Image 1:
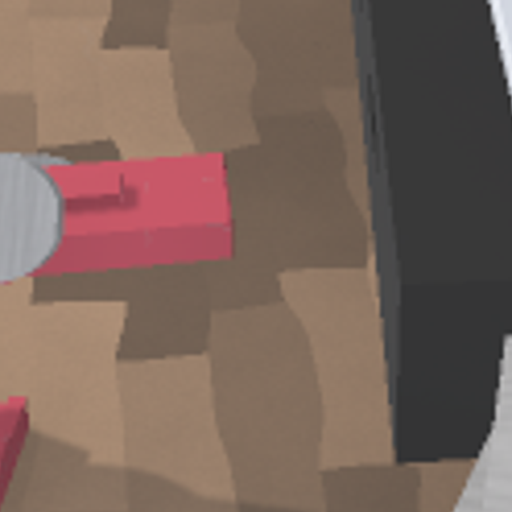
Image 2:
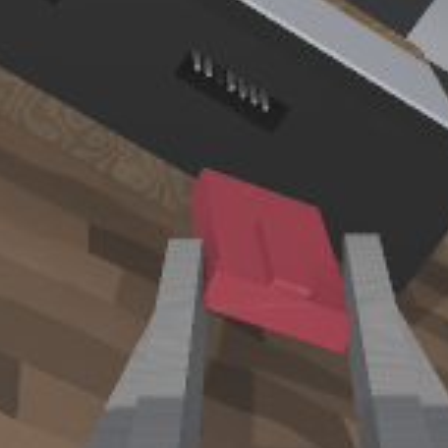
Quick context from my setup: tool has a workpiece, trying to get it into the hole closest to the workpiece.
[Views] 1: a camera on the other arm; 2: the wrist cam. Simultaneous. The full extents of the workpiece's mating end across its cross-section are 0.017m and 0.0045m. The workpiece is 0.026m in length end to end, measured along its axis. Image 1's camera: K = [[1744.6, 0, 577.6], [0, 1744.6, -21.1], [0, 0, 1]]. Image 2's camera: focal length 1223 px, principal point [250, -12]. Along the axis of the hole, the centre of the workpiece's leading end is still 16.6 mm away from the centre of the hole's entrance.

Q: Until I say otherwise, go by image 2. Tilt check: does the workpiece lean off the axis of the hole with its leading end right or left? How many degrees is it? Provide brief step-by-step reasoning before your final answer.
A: Leading end at [254, 200]
20 mm back along its center line: [274, 284]
If it were straight, that would be at [265, 278]
The difference has a component of 8.1 px right
At about 8.41 px/mm, that's 8.1 / 8.41 = 1.0 mm
Its tail end leans asin(1.0 / 20) = 3° that way, so its leading end points left
Answer: left, 3°
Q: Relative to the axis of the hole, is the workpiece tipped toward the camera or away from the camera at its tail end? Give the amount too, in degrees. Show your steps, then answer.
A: Leading end at [254, 200]
20 mm back along its center line: [274, 284]
If it were straight, that would be at [265, 278]
The difference has a component of 7.6 px away from the camera
At about 7.41 px/mm, that's 7.6 / 7.41 = 1.0 mm
Its tail end leans asin(1.0 / 20) = 3° that way, so its leading end points toward the camera
Answer: away, 3°
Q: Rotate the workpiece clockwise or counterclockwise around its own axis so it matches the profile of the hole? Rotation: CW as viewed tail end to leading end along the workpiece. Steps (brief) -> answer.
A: Across its leading end, its midline runs from [196, 180] to [310, 220]
Matched to the hole, that would run from [201, 172] to [305, 228]
So it's rolled about 9° counterclockwise
Answer: clockwise
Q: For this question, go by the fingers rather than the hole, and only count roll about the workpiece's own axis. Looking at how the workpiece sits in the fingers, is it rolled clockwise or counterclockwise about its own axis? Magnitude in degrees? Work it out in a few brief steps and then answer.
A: Across its leading end, its midline runs from [196, 180] to [310, 220]
Square in the fingers, that would run from [191, 206] to [316, 195]
So it's rolled about 27° clockwise
Answer: clockwise, 27°
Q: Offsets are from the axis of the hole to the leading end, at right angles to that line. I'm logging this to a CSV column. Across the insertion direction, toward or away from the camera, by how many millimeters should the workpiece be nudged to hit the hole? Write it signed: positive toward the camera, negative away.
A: 9.2
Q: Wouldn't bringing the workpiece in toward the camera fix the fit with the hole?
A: Yes
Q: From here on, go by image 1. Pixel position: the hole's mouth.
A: [373, 119]
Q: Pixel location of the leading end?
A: [229, 203]
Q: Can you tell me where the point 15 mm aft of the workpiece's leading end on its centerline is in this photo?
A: [93, 214]
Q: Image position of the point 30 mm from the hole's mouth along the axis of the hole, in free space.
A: [108, 127]
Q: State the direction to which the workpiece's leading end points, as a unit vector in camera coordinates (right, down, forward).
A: [0.97, -0.06, 0.23]
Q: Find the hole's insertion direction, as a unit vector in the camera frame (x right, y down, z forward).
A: [0.98, -0.02, 0.17]
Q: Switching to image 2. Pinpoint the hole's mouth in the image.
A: [232, 92]
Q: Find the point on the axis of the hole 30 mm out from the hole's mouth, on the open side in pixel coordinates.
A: [244, 185]
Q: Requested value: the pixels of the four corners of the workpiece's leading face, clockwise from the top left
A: [203, 166], [317, 207], [303, 234], [189, 194]
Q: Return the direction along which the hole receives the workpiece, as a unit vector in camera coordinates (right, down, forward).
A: [-0.06, -0.30, 0.95]
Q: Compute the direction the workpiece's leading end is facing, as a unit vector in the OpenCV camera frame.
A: [-0.12, -0.34, 0.93]
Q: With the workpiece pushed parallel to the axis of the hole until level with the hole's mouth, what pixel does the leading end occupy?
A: [246, 148]
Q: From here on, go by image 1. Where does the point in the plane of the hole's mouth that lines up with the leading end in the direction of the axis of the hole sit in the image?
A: [375, 197]
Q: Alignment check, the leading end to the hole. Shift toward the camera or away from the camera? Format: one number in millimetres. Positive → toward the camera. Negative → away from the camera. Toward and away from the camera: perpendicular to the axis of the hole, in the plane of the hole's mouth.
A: -1.8
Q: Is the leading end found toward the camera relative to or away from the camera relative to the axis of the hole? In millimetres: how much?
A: toward, 1.8 mm
